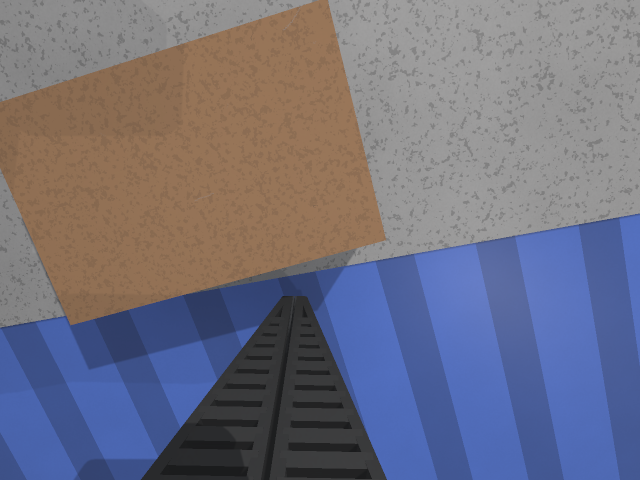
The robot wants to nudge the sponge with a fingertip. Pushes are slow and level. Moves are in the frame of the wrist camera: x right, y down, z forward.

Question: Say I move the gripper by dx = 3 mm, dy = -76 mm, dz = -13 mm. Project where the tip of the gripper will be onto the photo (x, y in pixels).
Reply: (299, 104)

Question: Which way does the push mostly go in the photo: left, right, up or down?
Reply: up

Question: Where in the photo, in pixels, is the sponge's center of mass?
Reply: (206, 179)

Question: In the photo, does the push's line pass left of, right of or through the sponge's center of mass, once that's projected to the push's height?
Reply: Right of it

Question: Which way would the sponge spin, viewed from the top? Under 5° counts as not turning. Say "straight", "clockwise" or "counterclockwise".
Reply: counterclockwise

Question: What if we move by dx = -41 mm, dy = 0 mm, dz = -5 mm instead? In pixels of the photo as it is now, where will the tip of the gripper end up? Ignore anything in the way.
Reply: (187, 314)
